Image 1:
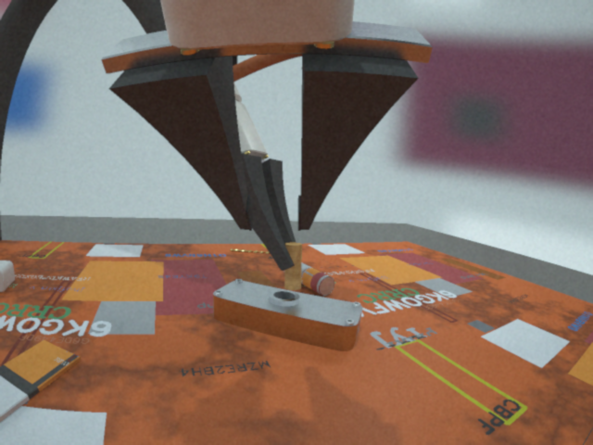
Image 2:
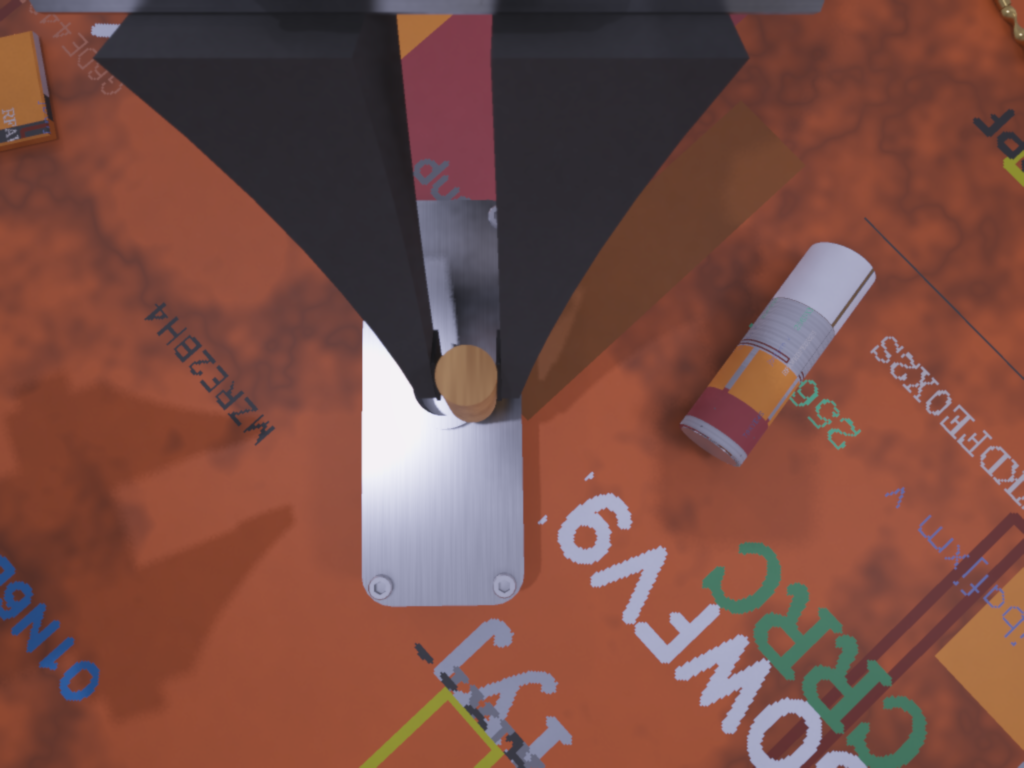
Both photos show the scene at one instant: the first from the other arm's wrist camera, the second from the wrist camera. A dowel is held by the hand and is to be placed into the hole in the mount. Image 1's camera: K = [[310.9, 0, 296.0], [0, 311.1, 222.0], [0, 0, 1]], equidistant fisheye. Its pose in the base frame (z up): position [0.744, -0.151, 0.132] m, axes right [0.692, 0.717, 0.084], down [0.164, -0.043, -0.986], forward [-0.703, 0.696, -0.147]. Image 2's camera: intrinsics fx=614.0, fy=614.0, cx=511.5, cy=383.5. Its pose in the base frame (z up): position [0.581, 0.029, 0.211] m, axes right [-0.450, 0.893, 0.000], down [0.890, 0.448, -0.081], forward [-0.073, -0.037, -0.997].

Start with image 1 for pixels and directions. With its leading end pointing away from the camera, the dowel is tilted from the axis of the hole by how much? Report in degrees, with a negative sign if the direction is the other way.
-3
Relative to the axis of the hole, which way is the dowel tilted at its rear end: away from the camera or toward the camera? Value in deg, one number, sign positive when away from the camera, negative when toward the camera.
+3
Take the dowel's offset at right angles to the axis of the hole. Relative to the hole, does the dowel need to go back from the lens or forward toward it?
Forward toward the lens, 6.7 mm.
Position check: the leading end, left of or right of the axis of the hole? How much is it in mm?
right, 6.4 mm
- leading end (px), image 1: (292, 287)
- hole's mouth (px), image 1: (284, 295)
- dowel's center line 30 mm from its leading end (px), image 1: (293, 251)
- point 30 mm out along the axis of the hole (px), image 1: (287, 258)
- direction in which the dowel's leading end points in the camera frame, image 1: [-0.02, 1.00, 0.09]
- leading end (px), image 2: (471, 398)
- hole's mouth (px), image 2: (442, 385)
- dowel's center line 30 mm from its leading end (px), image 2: (467, 379)
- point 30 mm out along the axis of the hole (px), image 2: (428, 375)
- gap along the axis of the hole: 4.6 mm
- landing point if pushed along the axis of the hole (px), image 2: (472, 399)
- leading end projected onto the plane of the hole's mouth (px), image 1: (292, 292)
